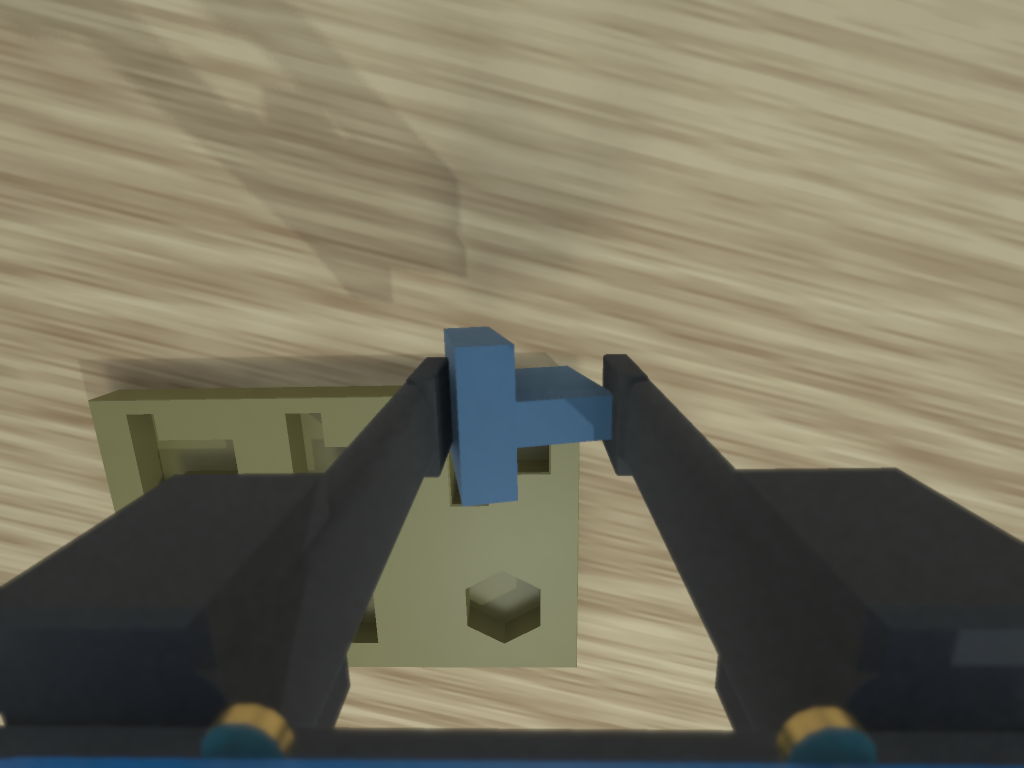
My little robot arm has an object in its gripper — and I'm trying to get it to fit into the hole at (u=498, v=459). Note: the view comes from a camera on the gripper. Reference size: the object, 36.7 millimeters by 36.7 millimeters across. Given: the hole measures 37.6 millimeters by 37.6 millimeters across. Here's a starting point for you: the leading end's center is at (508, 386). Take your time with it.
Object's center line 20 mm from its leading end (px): (522, 403)
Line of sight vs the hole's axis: 23.2°
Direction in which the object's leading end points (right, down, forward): [-0.19, -0.21, 0.96]
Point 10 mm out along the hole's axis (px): (497, 470)
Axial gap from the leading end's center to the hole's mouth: 30.3 mm
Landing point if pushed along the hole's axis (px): (510, 364)

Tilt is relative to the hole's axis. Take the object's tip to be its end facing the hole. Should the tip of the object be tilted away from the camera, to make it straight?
No

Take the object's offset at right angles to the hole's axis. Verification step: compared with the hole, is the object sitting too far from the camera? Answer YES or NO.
NO

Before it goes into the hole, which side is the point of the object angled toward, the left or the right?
It's angled toward the left.

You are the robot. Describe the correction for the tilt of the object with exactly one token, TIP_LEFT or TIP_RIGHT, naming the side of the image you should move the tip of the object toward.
TIP_RIGHT
